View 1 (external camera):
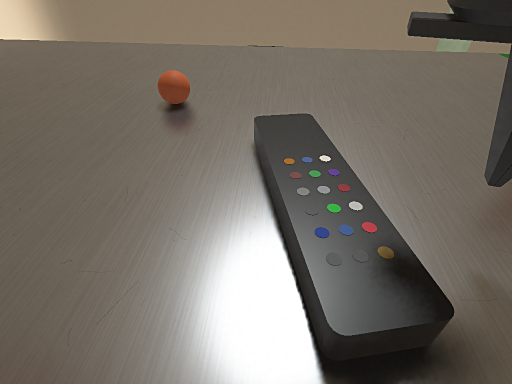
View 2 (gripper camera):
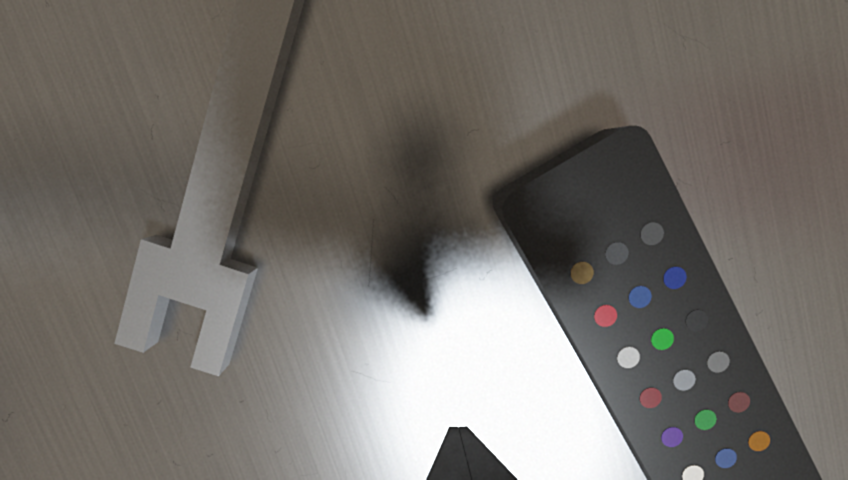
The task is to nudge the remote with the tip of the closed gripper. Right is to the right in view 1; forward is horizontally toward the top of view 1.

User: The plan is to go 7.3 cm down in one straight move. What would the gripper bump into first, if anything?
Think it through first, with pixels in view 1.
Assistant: Path of the gripper's tip: (491, 182) to (433, 278)
Height above the table: 4.1 cm to -3.2 cm
After 4.2 cm, a finger hits the table at (451, 245).
Answer: The table
